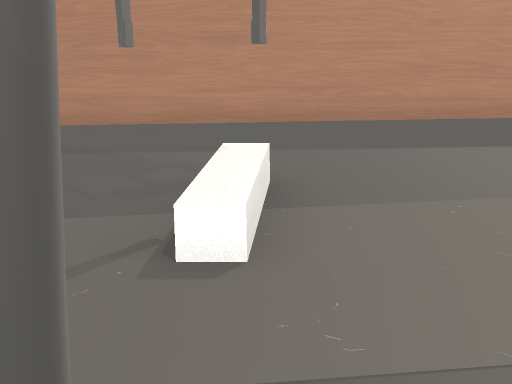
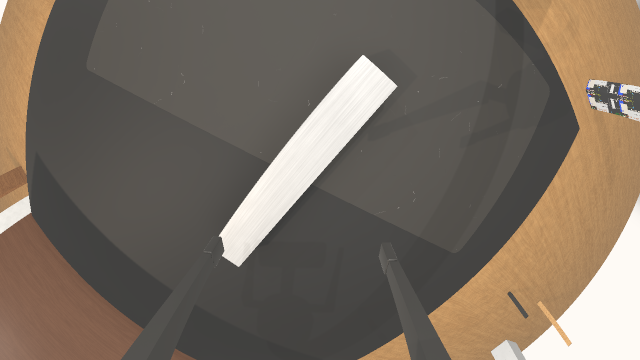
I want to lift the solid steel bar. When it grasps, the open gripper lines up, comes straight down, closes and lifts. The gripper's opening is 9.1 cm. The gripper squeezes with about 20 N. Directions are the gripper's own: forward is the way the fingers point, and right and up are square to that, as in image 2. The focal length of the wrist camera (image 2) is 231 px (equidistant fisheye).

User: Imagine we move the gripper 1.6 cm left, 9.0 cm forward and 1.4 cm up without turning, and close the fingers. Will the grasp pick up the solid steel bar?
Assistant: No

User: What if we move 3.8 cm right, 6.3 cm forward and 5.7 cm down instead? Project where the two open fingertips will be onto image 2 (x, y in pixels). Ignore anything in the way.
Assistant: (297, 256) and (394, 256)

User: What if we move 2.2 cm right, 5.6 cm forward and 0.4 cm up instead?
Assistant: (275, 199) and (391, 202)

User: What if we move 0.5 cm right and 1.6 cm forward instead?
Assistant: (239, 230) and (382, 234)

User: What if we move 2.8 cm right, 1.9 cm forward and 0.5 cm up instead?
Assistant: (274, 222) and (415, 224)
